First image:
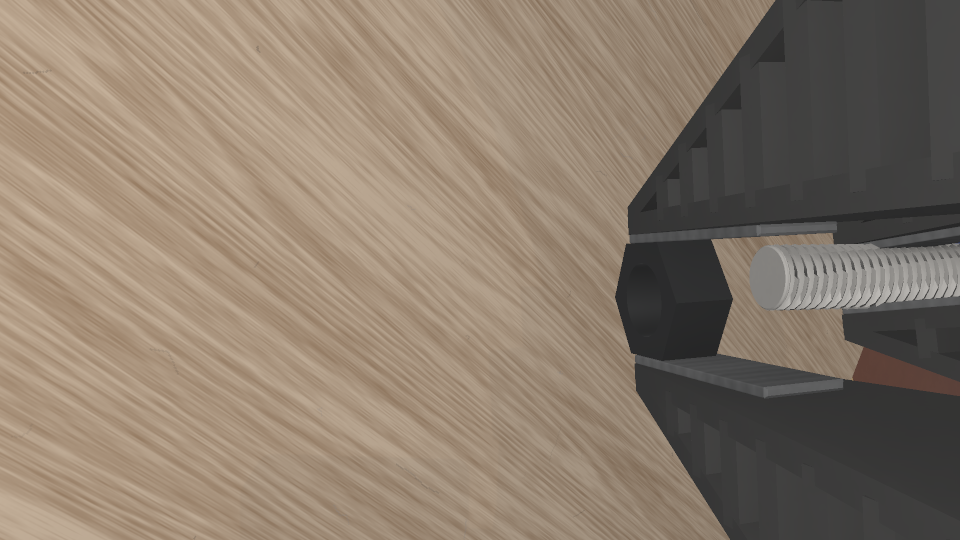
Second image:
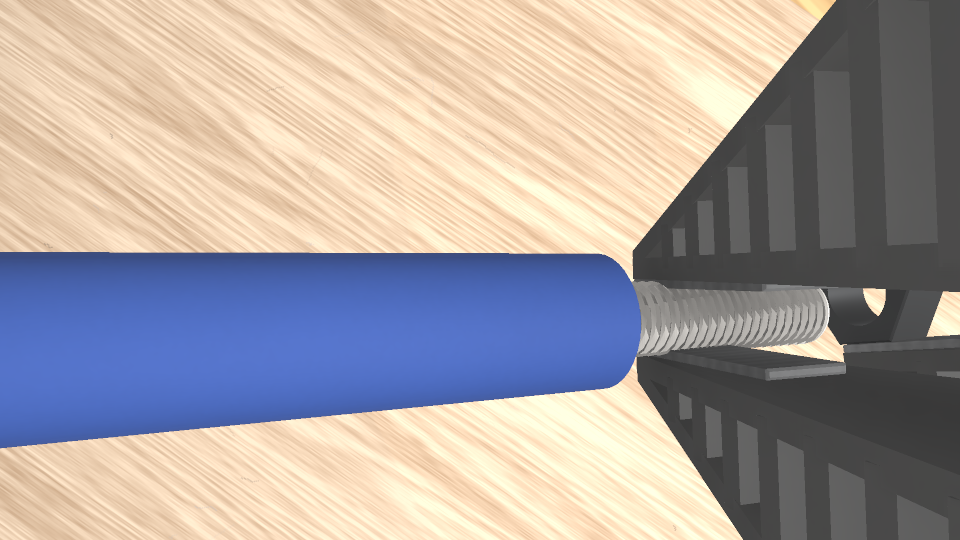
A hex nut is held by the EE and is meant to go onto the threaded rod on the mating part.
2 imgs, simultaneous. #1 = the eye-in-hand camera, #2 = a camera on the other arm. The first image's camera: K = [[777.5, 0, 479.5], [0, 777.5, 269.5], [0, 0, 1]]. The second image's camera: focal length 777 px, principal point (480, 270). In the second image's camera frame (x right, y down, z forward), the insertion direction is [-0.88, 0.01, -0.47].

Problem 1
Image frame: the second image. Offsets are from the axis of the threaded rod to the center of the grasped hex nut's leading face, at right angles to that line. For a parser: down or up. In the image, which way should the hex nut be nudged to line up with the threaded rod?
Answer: down

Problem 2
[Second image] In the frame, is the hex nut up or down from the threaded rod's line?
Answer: It's up from the line in the frame.

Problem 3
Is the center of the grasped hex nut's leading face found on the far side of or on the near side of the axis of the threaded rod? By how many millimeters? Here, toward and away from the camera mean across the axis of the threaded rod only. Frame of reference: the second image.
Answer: Near side, 1 mm

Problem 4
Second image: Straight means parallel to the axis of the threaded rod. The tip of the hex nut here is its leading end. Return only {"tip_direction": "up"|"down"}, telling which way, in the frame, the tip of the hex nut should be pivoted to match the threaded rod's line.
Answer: {"tip_direction": "up"}

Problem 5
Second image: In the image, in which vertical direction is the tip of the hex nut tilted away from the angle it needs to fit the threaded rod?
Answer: Down

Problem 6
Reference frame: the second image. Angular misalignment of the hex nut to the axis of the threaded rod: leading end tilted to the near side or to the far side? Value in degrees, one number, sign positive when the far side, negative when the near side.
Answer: 2

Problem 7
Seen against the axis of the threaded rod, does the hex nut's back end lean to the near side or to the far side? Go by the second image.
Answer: Near side
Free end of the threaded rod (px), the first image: (766, 277)
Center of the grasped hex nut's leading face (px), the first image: (697, 296)
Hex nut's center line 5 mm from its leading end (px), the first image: (665, 298)
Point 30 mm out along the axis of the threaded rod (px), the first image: (573, 280)
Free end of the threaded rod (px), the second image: (803, 311)
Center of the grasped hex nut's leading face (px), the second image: (855, 292)
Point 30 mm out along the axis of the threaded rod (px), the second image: (925, 305)
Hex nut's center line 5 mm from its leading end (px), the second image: (876, 290)
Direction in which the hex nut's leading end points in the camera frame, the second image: [-0.90, 0.06, -0.44]
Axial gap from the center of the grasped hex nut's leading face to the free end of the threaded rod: 12 mm
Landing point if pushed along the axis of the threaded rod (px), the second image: (804, 294)
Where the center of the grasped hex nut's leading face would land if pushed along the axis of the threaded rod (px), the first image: (769, 294)
